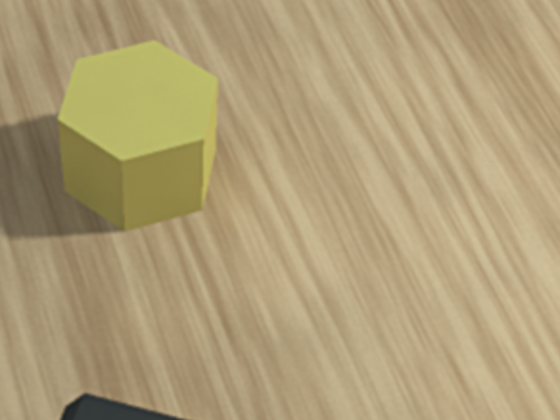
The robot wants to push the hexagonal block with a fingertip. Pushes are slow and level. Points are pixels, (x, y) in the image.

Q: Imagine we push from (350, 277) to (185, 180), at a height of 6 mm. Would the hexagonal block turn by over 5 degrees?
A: No.

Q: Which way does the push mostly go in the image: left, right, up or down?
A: left
